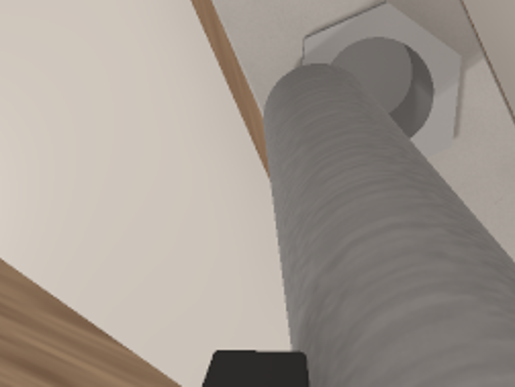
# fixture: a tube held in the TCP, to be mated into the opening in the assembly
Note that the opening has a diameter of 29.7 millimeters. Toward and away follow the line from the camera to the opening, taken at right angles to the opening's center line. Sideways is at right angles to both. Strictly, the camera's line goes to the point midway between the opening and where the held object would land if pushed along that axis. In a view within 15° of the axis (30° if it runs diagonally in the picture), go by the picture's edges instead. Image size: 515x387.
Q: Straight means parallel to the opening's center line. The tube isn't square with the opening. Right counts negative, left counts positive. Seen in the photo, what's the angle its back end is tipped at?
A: -2°
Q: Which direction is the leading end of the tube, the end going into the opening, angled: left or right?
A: left
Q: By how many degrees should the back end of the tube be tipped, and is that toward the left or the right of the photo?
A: 2°, toward the left.
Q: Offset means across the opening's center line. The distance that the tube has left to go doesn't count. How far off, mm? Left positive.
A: 17.2 mm
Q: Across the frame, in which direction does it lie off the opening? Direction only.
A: left
